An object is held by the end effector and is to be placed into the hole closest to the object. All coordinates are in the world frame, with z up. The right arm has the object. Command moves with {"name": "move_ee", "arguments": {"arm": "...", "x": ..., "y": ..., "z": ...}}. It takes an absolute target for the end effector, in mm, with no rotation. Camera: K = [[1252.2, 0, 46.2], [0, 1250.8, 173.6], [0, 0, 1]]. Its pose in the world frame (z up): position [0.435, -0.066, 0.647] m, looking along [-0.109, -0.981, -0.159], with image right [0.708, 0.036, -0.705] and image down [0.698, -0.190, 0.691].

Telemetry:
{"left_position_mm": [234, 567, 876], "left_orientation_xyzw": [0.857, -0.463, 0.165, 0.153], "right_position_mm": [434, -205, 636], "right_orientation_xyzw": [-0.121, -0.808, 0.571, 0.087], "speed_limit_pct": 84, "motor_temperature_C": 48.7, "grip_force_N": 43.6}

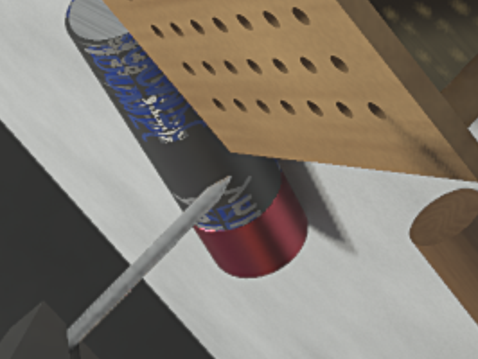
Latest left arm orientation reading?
[0.857, -0.463, 0.165, 0.153]
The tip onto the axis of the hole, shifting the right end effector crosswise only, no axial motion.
{"name": "move_ee", "arguments": {"arm": "right", "x": 434, "y": -205, "z": 636}}
